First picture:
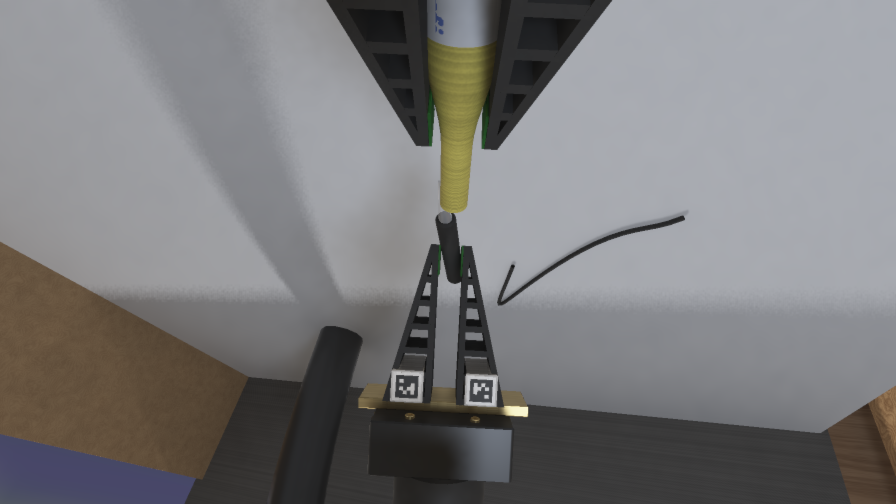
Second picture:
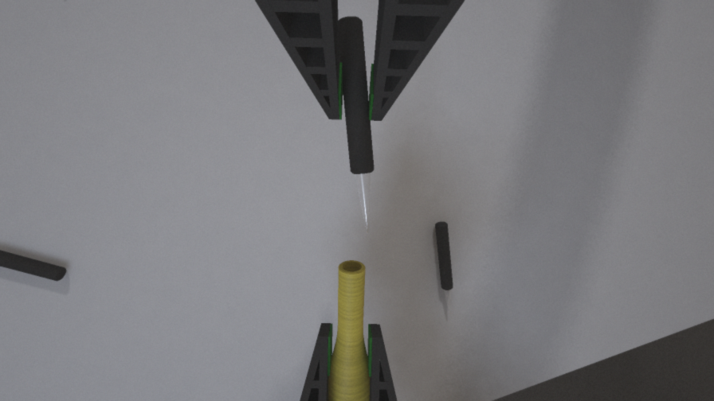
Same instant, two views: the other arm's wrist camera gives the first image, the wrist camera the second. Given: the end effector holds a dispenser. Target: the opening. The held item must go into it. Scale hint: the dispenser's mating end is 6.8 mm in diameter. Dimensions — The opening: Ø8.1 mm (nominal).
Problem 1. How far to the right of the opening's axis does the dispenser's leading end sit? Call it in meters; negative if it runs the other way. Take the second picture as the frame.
0.0064

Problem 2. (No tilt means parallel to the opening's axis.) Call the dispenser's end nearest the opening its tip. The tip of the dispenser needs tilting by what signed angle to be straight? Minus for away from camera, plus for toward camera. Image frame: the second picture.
-7.2°

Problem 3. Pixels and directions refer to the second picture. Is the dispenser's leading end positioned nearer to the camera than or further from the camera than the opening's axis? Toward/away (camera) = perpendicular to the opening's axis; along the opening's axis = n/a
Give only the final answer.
Further

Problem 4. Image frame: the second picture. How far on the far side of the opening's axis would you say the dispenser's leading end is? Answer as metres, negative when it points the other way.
0.0203

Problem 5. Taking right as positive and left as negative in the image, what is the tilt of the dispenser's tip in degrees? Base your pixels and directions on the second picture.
6.8°

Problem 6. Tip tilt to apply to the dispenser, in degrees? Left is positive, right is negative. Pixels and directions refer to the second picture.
+6.8°

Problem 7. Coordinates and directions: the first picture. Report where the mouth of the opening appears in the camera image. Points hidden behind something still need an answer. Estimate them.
(453, 203)

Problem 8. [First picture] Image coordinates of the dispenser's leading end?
(439, 181)

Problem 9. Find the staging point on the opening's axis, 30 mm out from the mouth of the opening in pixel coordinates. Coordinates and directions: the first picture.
(451, 250)

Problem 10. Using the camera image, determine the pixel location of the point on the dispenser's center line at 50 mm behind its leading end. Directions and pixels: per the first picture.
(449, 242)

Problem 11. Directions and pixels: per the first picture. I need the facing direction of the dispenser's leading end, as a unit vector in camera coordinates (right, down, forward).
[-0.09, -0.52, -0.85]

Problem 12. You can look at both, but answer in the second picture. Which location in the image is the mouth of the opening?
(351, 266)

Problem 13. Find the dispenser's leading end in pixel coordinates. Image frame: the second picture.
(367, 232)

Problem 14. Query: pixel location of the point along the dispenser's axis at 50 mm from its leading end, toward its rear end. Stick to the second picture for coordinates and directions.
(358, 121)

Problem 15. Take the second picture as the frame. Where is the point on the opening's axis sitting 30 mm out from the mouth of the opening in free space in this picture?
(353, 196)

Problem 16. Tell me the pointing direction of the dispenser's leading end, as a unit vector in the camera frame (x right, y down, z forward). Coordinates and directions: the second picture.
[0.09, 0.98, 0.19]

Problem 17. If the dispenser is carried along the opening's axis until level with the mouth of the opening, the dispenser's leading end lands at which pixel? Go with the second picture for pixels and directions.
(367, 244)

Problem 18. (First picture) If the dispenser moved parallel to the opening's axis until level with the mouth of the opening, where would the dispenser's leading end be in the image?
(439, 170)
